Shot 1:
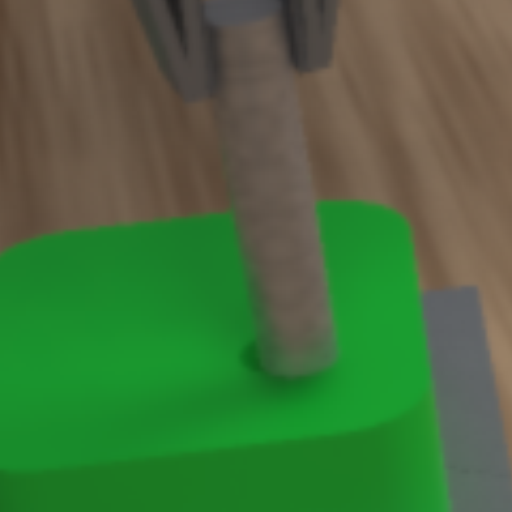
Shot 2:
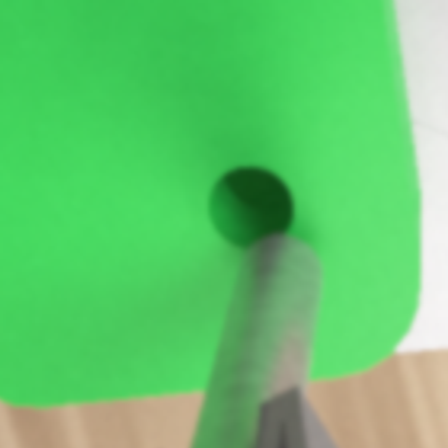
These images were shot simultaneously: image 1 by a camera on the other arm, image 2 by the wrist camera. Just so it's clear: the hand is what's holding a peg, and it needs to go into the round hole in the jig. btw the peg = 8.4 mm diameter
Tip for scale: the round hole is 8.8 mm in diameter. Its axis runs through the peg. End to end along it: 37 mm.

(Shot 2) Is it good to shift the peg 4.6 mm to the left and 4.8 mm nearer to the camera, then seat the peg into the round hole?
Yes. It's already straight, so go ahead.
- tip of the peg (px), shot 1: (299, 356)
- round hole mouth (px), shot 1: (279, 352)
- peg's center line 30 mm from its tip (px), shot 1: (251, 80)
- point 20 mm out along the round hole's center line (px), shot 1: (246, 177)
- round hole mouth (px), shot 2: (251, 207)
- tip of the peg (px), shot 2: (281, 275)
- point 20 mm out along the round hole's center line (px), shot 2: (220, 309)
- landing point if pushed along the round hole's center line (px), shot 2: (283, 263)
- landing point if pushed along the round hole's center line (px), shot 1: (303, 377)
